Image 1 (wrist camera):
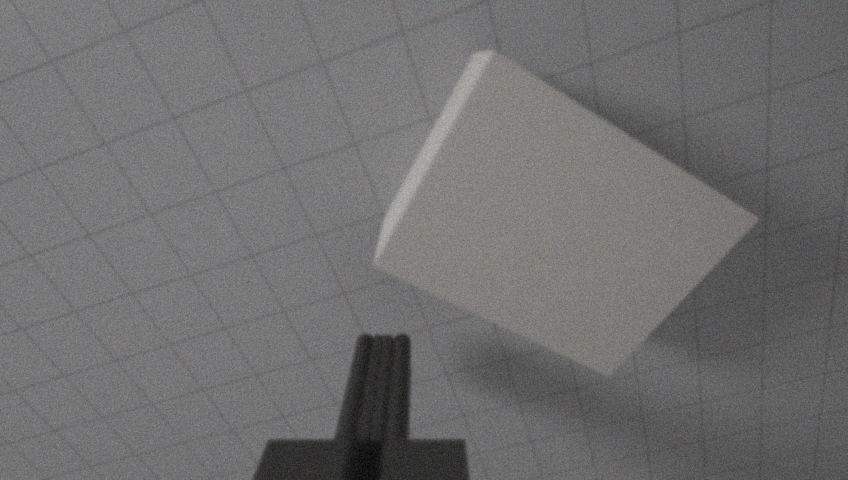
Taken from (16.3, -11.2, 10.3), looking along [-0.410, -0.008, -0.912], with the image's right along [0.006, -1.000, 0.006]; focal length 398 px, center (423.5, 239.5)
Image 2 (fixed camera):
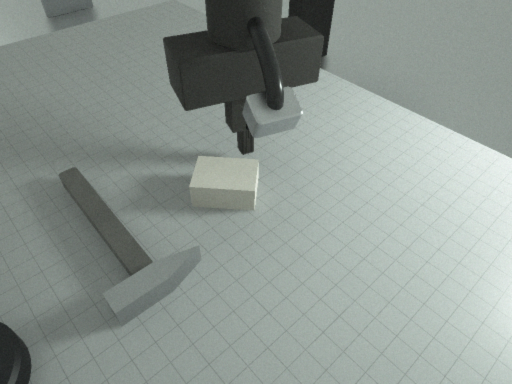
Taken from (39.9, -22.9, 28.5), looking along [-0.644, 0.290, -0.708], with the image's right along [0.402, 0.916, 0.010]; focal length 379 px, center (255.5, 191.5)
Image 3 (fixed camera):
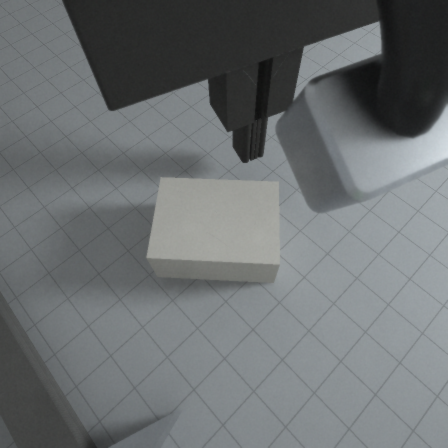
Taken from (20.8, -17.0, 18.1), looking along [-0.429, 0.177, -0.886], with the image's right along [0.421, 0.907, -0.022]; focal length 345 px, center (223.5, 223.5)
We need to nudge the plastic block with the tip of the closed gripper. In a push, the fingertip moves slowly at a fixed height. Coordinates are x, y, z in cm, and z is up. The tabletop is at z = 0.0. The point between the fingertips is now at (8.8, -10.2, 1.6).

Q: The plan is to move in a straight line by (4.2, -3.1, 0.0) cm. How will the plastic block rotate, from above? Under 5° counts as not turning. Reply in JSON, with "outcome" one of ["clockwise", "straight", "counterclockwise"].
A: {"outcome": "clockwise"}

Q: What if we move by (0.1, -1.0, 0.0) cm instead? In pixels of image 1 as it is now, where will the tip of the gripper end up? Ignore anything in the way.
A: (421, 355)

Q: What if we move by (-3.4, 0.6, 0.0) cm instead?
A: (368, 444)

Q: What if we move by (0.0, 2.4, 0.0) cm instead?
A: (296, 358)
